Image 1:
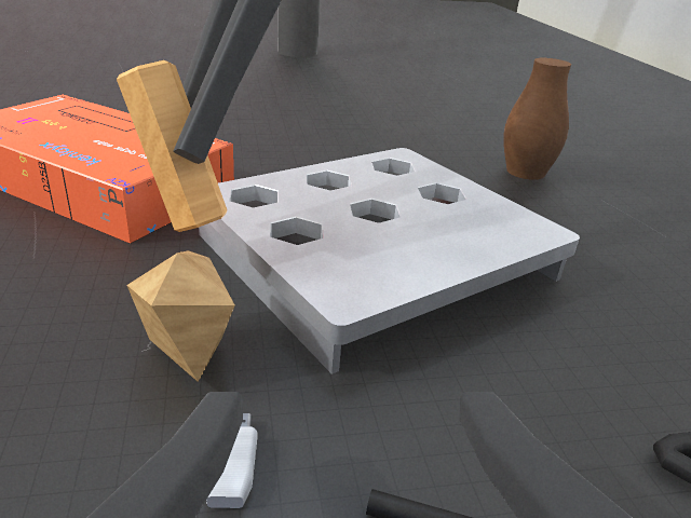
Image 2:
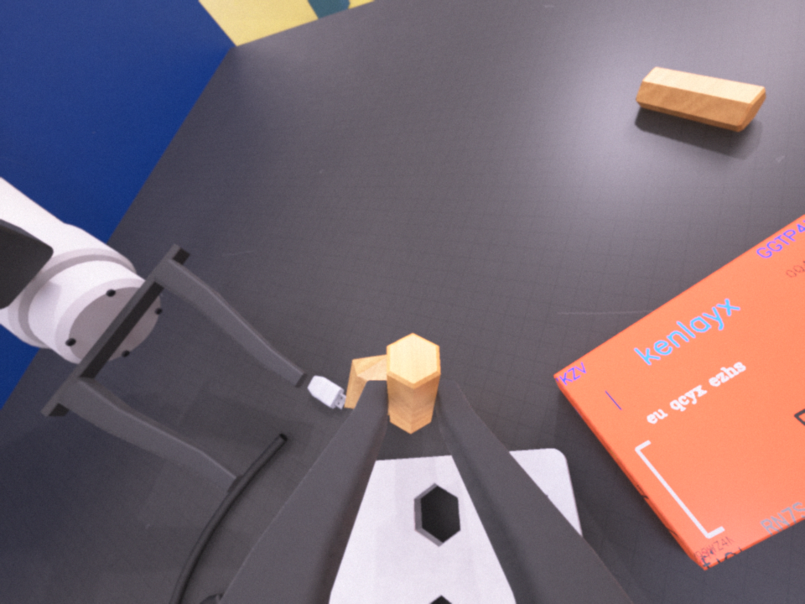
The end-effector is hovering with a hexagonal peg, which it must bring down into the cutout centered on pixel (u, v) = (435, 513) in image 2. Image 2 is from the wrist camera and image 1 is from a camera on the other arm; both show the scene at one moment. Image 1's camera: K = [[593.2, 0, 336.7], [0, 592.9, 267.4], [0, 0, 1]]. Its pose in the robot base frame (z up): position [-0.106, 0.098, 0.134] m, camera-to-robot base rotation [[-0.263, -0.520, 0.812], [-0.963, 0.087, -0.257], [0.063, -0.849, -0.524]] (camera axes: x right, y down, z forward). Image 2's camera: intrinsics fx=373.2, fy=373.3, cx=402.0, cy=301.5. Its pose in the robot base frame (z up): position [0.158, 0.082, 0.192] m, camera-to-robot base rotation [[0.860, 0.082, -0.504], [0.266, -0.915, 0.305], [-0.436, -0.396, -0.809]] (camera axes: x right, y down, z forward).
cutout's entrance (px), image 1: (296, 230)
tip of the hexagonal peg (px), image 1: (202, 223)
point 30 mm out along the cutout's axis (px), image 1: (299, 159)
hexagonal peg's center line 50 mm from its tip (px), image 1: (149, 79)
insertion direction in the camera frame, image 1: [-0.06, 0.85, 0.52]
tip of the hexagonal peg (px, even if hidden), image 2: (410, 411)
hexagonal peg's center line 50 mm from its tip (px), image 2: (413, 362)
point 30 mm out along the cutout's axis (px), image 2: (405, 519)
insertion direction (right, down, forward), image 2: [0.44, 0.40, 0.81]
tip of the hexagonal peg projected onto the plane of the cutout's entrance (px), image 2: (423, 416)
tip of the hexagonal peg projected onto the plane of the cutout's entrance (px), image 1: (205, 259)
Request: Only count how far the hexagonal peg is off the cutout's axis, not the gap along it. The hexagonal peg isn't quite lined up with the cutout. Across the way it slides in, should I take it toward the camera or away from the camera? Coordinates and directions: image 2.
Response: toward
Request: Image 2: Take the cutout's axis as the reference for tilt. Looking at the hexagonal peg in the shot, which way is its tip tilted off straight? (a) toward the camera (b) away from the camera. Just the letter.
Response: b
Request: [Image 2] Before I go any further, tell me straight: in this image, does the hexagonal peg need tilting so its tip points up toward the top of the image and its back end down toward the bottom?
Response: Yes
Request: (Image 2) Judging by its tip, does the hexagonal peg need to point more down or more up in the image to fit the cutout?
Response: up
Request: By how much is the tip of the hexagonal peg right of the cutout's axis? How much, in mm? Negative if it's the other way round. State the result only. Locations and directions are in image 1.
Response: -35
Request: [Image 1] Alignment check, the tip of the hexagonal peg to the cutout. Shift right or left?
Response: right
